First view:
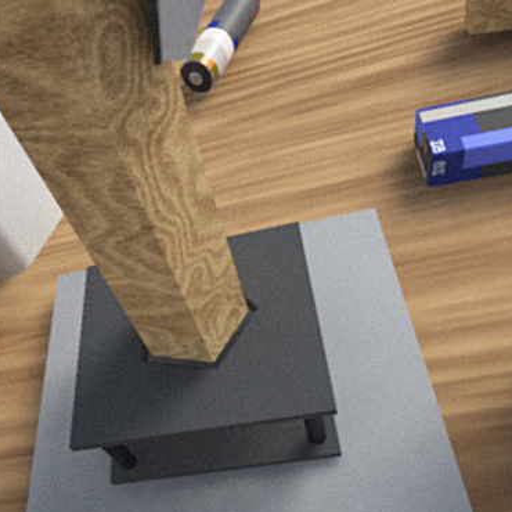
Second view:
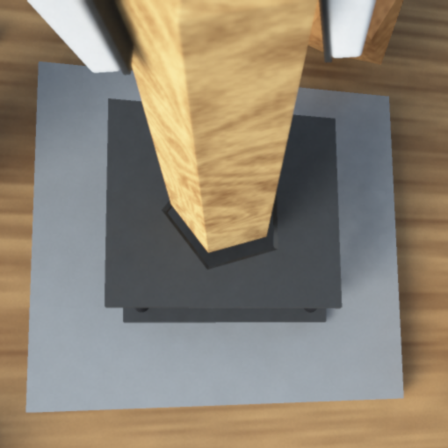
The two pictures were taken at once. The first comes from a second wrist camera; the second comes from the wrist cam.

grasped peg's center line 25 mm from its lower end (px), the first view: (168, 262)
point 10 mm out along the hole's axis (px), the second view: (226, 200)
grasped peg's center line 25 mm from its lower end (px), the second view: (223, 171)
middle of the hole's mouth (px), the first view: (193, 319)
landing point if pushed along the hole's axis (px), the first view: (195, 323)
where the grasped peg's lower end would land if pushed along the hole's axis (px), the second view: (224, 207)
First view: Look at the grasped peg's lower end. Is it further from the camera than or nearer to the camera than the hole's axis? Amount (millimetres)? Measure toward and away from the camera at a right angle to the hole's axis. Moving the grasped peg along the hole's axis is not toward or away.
1.6 mm nearer
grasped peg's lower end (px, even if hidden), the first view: (195, 323)
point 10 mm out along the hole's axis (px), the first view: (182, 297)
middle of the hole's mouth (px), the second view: (226, 212)
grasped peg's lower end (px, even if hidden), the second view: (224, 207)
